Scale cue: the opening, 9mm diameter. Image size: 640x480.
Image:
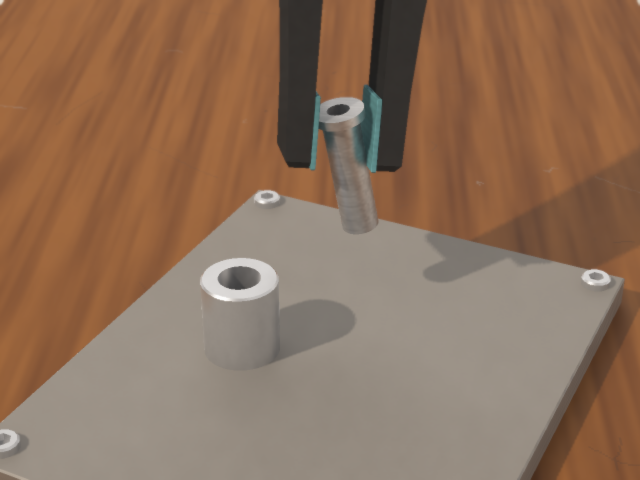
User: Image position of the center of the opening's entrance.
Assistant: [239, 277]

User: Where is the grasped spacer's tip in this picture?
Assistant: [360, 223]

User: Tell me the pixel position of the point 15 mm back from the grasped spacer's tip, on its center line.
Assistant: [348, 164]

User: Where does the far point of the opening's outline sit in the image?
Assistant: [240, 266]

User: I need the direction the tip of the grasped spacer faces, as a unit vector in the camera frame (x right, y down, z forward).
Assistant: [0.18, 0.82, 0.54]

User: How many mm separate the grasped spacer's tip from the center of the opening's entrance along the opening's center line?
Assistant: 2.9 mm

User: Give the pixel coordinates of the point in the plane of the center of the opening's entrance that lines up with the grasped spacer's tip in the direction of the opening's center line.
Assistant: [360, 235]

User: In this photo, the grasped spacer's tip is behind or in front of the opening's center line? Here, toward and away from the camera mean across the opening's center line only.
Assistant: behind

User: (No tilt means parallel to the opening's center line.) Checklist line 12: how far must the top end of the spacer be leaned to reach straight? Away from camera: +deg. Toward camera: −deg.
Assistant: 2°

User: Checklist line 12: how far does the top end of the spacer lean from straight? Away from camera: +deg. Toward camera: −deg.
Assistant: -2°

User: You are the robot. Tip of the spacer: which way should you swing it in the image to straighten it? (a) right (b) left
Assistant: b

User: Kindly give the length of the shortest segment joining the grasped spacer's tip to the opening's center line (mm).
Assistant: 30.5 mm
